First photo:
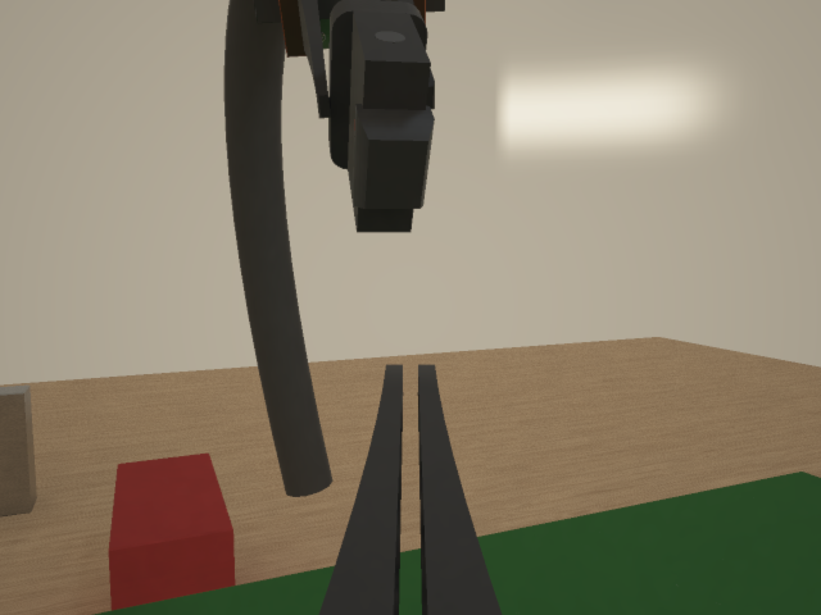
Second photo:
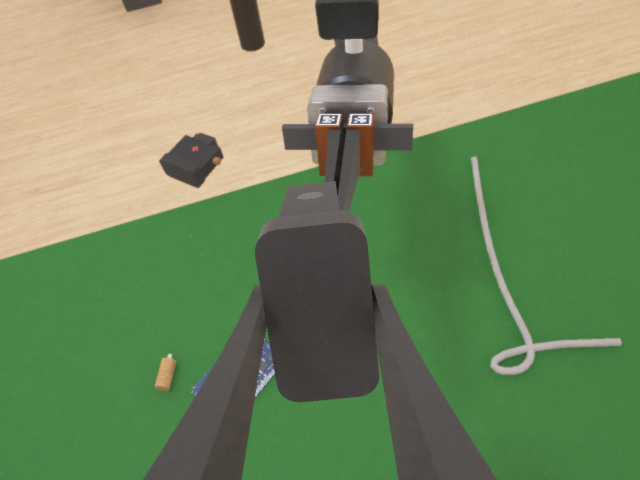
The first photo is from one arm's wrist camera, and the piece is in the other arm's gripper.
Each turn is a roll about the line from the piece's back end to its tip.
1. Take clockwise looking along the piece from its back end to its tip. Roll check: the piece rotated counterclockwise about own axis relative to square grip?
Yes
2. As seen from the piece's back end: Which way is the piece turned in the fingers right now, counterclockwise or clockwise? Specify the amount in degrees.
Counterclockwise, 7°
